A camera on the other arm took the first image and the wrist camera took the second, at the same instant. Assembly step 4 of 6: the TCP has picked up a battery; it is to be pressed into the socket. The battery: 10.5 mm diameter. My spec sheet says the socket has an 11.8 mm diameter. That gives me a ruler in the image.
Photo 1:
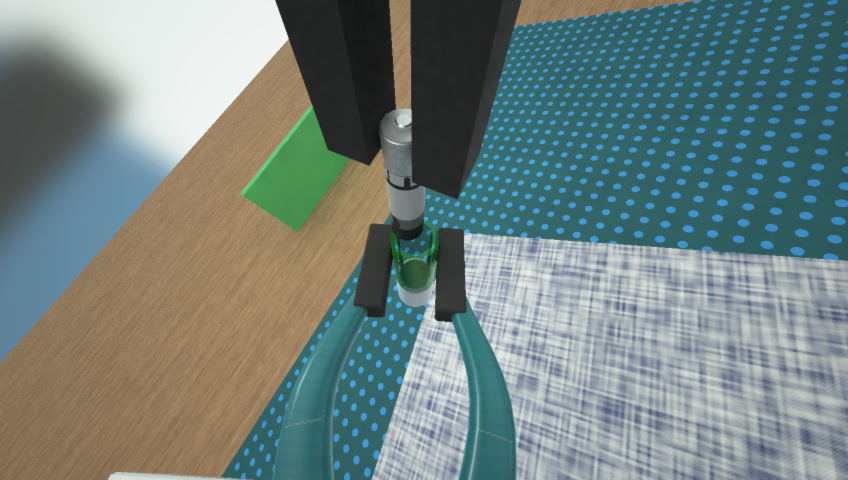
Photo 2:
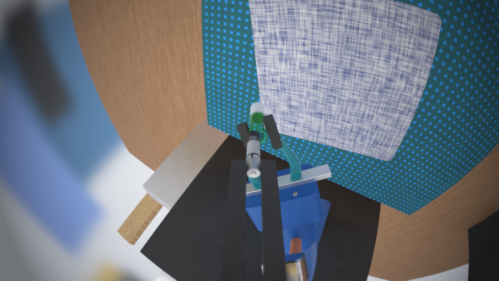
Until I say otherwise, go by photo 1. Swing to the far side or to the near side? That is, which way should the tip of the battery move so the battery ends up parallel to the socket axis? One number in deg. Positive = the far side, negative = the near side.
-2

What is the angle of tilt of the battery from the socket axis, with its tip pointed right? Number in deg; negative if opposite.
0

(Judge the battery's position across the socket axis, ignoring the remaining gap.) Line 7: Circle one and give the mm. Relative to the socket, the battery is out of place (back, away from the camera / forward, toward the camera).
Back, away from the camera, 3.8 mm

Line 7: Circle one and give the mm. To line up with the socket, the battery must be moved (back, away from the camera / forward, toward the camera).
Forward, toward the camera, 3.8 mm
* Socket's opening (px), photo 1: (414, 237)
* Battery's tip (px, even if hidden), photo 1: (407, 227)
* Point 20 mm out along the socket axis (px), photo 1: (414, 201)
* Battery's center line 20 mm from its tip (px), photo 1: (406, 192)
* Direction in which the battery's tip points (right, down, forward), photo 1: [-0.03, 0.44, 0.90]
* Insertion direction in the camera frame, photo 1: [-0.02, 0.48, 0.88]
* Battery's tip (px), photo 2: (253, 134)
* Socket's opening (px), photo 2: (257, 136)
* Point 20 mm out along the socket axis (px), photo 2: (257, 151)
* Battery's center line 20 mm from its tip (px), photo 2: (253, 150)
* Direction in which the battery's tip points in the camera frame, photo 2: [0.00, -0.64, 0.77]
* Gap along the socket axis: 0.3 mm
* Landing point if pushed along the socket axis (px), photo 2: (253, 134)
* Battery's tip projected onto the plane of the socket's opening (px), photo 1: (407, 227)

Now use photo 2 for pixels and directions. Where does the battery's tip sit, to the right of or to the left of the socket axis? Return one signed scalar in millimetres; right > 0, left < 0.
-3.8

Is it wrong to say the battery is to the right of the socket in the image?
Yes

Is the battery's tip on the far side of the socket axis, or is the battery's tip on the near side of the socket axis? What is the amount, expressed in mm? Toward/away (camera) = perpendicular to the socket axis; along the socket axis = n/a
2.4 mm to the near side

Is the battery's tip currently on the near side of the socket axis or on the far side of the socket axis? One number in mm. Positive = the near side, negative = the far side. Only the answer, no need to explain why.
2.4
